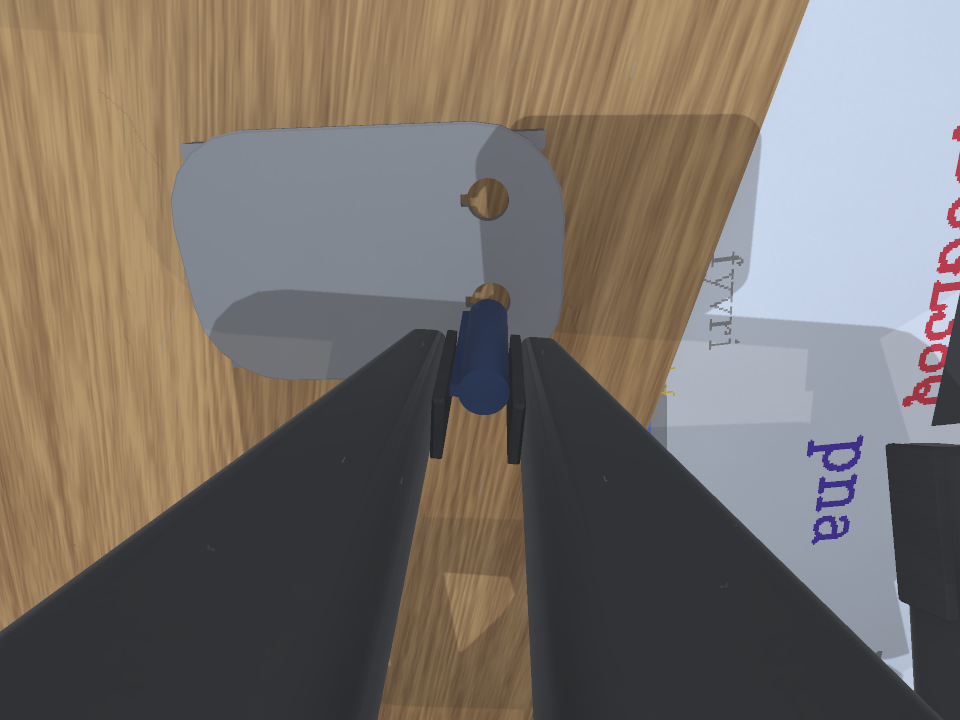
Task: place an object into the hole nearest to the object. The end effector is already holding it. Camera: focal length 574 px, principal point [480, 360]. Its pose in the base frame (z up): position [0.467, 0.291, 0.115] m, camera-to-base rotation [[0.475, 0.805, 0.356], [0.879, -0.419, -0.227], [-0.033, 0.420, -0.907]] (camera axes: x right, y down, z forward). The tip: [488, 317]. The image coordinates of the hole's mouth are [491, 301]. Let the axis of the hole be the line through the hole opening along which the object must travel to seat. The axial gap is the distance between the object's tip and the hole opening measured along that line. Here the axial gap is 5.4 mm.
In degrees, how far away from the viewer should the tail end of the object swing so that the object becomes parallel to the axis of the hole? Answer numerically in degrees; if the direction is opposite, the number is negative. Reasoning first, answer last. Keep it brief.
If it were straight, the object would be seen about 21° from end-on
It's seen about 21° from end-on
Its tail end leans 21 - 21 = 0°
Final answer: 0
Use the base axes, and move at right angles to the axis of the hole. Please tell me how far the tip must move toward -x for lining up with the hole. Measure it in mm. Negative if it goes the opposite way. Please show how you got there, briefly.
Move to the right ≈ 0.4 mm, along [0.51, 0.86, 0.00]
Move away from the viewer ≈ -1.3 mm, along [0.86, -0.51, 0.00]
x: 0.4 × 0.51 + -1.3 × 0.86 = -0.9 mm
Final answer: +0.9
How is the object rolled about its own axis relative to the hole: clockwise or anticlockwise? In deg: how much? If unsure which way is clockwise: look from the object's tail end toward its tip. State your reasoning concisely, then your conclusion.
Across its tip, its midline runs from [465, 315] to [510, 318]
Matched to the hole, that would run from [465, 317] to [510, 316]
So it's rolled about 6° clockwise
Final answer: clockwise, 6°
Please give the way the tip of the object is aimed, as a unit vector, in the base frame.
[0.00, 0.00, -1.00]
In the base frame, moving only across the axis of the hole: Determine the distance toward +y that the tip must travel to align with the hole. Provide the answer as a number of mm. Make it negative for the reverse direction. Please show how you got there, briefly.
Move to the right ≈ 0.4 mm, along [0.51, 0.86, 0.00]
Move away from the viewer ≈ -1.3 mm, along [0.86, -0.51, 0.00]
y: 0.4 × 0.86 + -1.3 × -0.51 = 1.0 mm
Final answer: +1.0
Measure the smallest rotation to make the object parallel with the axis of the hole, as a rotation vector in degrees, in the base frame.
[0, 0, 0]
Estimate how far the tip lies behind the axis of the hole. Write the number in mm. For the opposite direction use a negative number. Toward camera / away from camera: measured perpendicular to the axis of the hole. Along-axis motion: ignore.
+1.3
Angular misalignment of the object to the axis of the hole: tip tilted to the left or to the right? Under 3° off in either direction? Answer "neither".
neither
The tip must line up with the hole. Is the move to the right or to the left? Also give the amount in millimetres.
right, 0.4 mm
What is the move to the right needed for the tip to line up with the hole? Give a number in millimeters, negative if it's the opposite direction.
+0.4
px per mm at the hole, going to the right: 5.2
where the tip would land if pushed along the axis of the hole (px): [488, 307]
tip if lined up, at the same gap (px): [490, 311]
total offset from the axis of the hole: 1.3 mm
